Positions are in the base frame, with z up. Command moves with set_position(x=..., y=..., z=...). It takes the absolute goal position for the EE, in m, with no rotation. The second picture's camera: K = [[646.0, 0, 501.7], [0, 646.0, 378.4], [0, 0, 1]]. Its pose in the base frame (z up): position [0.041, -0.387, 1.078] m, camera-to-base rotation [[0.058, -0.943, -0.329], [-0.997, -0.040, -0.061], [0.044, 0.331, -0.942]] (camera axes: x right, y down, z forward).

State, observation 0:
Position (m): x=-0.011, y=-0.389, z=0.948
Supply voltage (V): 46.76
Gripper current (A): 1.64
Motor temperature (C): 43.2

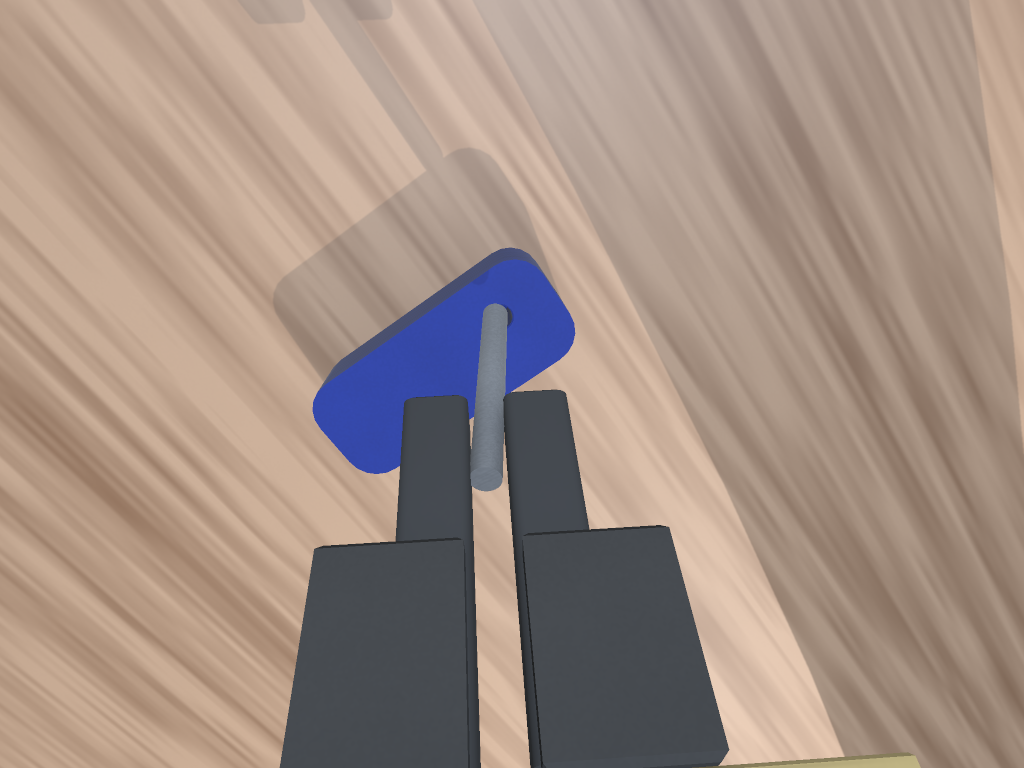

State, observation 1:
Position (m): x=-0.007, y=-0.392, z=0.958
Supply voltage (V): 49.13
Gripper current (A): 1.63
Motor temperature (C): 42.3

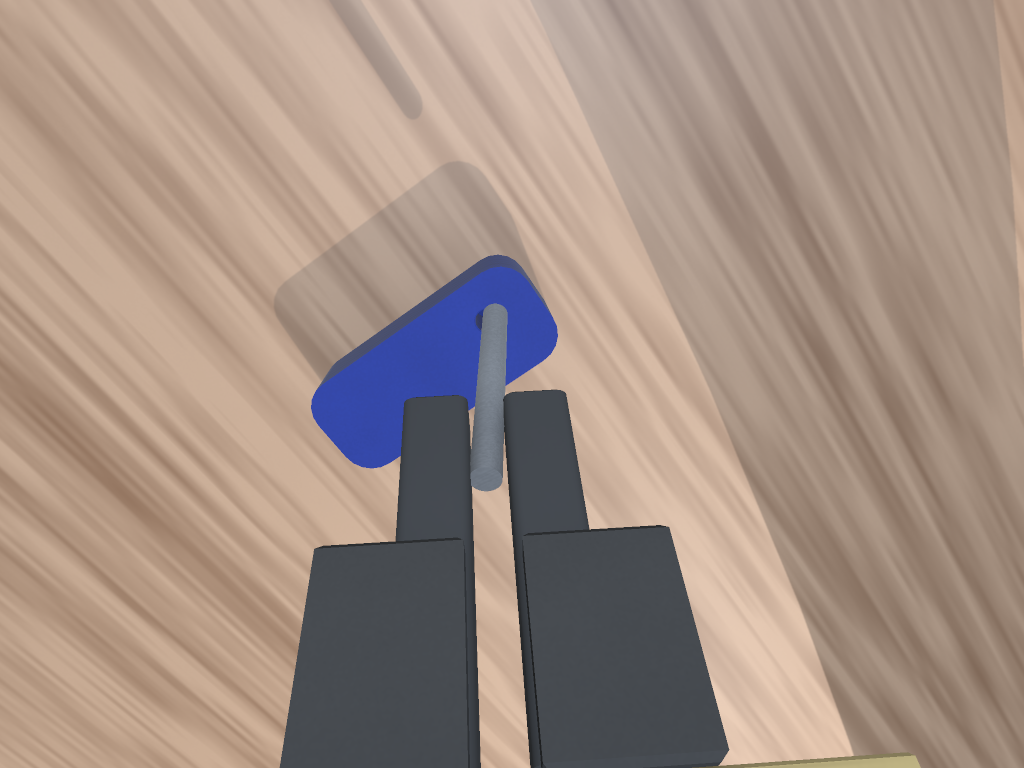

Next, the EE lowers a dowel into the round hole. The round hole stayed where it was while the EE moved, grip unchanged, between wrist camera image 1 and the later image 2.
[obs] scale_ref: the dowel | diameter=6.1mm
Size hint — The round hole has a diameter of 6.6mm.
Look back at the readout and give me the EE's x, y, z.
x=-0.007, y=-0.392, z=0.958

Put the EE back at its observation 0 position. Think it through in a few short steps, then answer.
Now at x=-0.007, y=-0.392, z=0.958
Move by x=-0.004, y=0.003, z=-0.010
x: -0.007 - 0.004 = -0.011
y: -0.392 + 0.003 = -0.389
z: 0.958 - 0.010 = 0.948
Answer: set_position(x=-0.011, y=-0.389, z=0.948)
